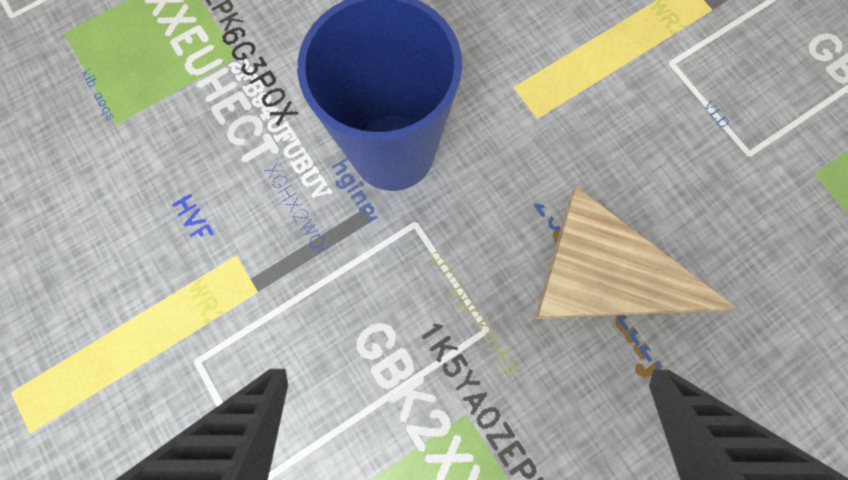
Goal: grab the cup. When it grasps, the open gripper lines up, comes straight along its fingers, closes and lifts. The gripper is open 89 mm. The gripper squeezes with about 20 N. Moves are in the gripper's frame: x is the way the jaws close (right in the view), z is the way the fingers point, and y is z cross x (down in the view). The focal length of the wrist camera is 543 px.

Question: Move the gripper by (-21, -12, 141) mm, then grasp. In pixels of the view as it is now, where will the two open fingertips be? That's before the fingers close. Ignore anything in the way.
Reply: (307, 131) and (502, 131)

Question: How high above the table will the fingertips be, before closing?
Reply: 77 mm

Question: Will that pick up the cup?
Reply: No.
